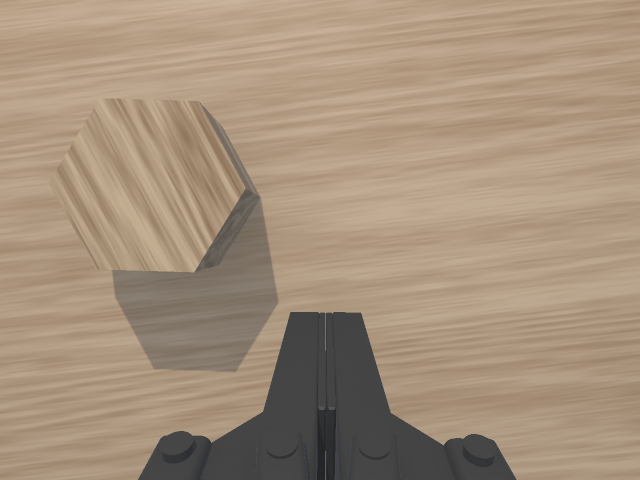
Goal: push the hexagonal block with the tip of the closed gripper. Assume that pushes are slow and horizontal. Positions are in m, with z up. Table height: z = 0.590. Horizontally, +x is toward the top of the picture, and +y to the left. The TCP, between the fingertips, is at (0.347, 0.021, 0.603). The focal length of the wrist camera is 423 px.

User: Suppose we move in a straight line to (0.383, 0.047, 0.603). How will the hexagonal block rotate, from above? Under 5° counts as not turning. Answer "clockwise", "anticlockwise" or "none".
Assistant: anticlockwise

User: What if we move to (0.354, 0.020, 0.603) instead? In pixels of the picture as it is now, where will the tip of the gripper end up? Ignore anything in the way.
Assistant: (330, 320)
